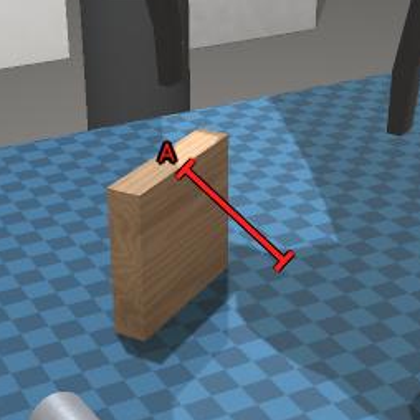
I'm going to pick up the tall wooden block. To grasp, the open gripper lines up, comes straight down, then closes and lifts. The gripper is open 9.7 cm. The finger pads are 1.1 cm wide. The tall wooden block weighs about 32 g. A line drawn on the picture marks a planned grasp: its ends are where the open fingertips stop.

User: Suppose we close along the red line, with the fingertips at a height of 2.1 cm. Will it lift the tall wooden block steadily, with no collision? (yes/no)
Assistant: no
